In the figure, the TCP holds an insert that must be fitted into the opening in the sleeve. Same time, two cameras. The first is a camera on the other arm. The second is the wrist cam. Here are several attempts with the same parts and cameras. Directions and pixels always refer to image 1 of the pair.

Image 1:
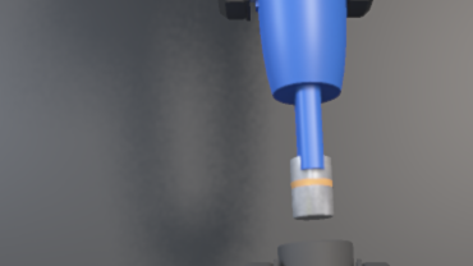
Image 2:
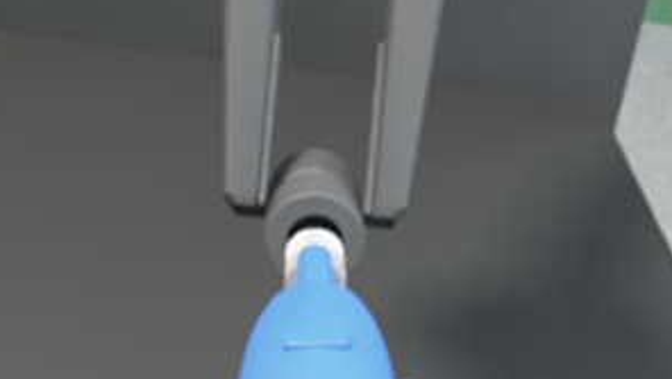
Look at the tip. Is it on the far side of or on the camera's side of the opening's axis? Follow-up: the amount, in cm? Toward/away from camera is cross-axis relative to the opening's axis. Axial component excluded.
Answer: 0.00 cm
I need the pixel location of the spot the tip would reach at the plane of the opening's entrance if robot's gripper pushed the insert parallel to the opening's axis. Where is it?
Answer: [315, 244]

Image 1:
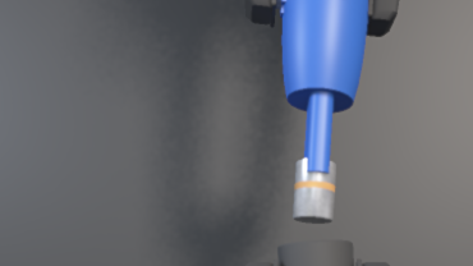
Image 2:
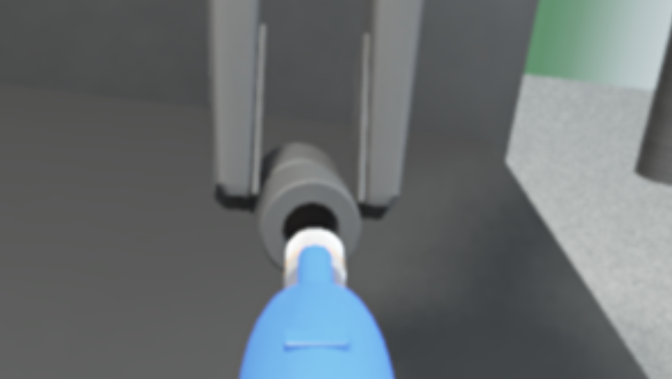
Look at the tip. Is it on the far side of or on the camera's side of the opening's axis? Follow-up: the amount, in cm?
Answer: 0.23 cm to the far side
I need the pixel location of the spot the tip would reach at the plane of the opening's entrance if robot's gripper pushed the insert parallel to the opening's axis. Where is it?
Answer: [314, 245]

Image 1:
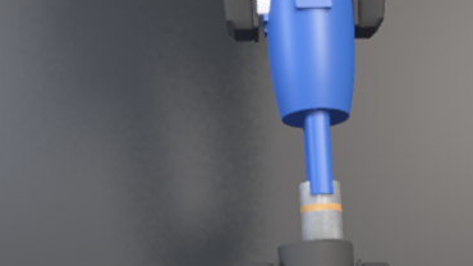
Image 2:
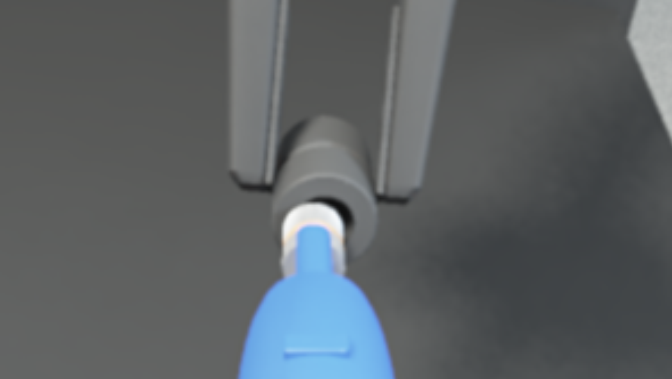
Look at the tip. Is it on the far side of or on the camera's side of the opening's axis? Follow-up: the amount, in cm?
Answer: 0.08 cm to the far side
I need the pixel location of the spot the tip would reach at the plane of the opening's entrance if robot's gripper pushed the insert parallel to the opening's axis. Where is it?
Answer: [323, 243]

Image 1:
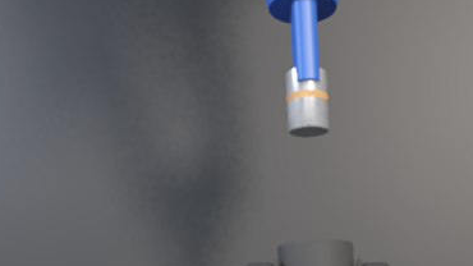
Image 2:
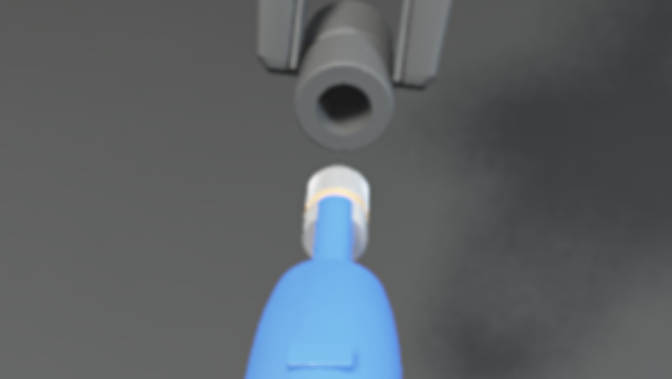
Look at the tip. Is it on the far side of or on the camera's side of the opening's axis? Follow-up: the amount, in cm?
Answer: 0.00 cm
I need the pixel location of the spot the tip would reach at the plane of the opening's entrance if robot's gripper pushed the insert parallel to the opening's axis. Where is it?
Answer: [315, 244]

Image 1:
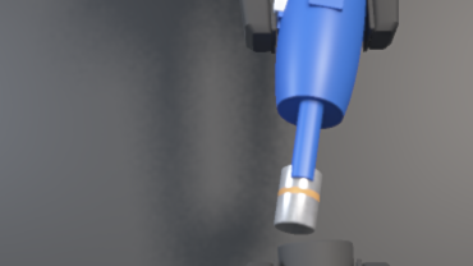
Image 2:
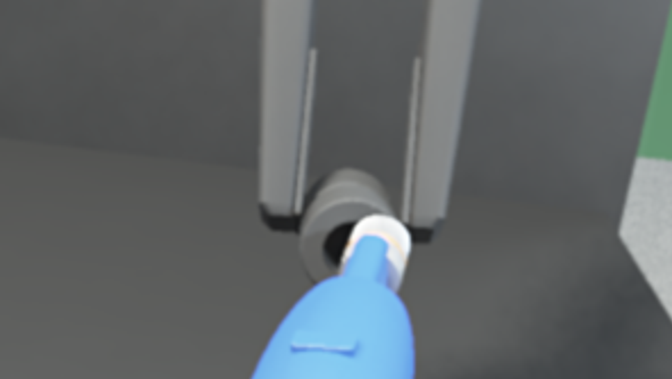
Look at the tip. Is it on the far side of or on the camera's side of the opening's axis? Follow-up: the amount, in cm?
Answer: 0.25 cm to the camera's side
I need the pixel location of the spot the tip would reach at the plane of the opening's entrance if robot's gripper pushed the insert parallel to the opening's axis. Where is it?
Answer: [295, 243]

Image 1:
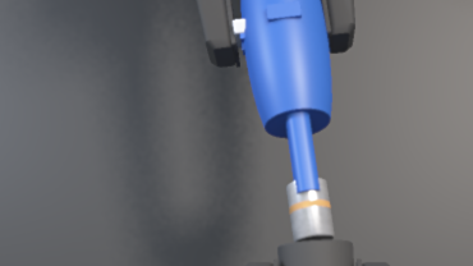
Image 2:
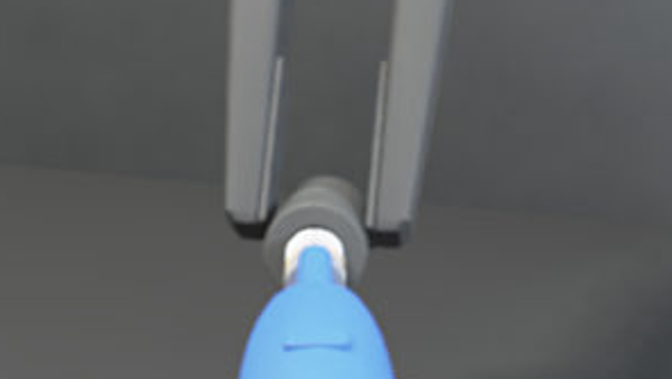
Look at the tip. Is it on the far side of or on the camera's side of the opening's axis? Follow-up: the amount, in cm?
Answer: 0.01 cm to the camera's side
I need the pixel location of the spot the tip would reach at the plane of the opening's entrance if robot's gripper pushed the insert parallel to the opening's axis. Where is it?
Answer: [314, 243]
